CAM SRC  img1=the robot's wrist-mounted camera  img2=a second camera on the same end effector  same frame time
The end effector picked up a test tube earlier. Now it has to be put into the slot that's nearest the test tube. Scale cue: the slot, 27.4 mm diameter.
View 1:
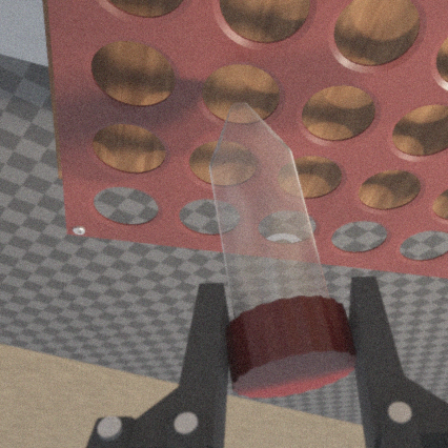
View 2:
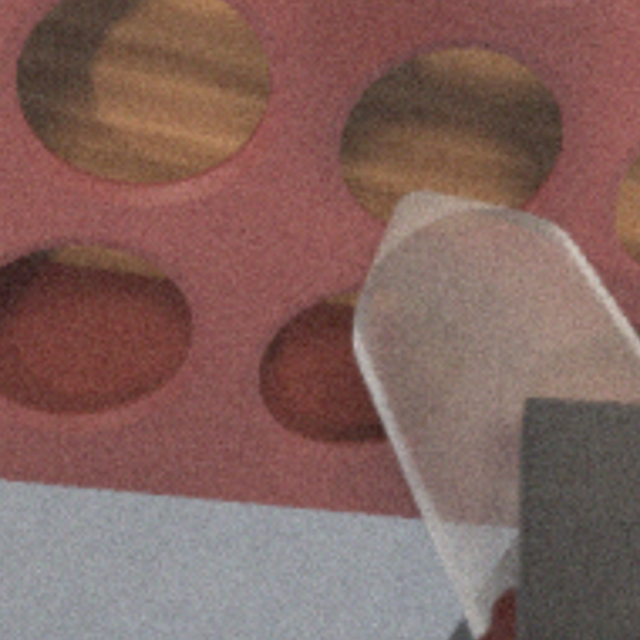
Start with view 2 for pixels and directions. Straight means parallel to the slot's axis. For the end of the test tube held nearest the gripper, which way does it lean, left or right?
right
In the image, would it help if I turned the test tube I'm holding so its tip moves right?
Yes
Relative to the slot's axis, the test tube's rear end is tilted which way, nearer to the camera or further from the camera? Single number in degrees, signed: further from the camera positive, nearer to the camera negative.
-7.7
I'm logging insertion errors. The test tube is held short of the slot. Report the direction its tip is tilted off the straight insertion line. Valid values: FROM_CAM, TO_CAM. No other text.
FROM_CAM
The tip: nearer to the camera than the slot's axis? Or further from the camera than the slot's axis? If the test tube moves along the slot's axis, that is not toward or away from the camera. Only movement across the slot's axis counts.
Nearer
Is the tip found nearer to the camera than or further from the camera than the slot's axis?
Nearer
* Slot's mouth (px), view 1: x=241, y=98
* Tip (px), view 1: x=239, y=109
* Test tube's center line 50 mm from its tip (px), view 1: x=266, y=236
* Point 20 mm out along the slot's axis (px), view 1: x=240, y=139
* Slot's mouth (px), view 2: x=454, y=151
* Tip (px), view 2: x=420, y=215
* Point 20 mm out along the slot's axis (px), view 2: x=488, y=254
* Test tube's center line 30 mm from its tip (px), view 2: x=493, y=351
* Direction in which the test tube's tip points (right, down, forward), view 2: [-0.35, -0.55, 0.75]
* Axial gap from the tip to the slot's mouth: 12.4 mm
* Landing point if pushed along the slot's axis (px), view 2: x=402, y=152
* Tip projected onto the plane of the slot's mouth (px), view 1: x=240, y=83
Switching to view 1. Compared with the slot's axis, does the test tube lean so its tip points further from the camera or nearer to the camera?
Nearer
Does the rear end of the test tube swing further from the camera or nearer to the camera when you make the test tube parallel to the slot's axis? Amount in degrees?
Nearer, 3.0 degrees
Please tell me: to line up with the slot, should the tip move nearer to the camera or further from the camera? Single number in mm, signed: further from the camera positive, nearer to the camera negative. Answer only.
6.3
